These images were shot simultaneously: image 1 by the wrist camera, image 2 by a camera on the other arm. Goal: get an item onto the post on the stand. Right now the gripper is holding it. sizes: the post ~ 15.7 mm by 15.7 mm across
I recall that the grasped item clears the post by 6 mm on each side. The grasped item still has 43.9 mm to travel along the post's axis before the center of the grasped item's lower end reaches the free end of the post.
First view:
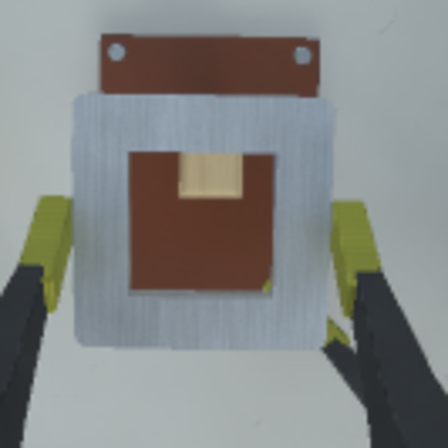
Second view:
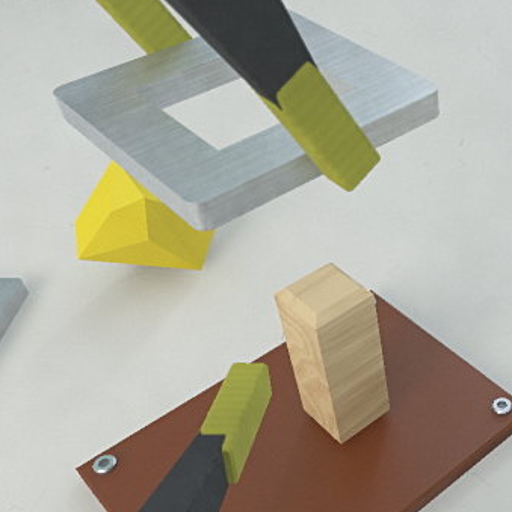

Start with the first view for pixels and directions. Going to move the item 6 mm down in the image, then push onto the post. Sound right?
Not yet. That move goes the wrong way. Shift the item 6 mm up in the image. Then slide it straight on.
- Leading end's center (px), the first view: (201, 221)
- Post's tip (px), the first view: (211, 167)
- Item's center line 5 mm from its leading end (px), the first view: (201, 226)
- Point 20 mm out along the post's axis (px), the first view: (211, 176)
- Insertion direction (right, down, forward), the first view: [-0.03, -0.09, 1.00]
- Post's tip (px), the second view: (322, 287)
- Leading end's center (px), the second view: (252, 116)
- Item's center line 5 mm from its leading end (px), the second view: (246, 90)
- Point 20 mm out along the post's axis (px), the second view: (307, 214)
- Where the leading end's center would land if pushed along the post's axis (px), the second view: (295, 296)
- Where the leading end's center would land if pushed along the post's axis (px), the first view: (203, 190)

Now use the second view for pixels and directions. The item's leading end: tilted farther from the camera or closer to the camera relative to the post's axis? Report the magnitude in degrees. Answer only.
0 deg

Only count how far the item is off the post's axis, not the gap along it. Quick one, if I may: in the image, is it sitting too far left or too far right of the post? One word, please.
left

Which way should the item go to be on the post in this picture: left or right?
right
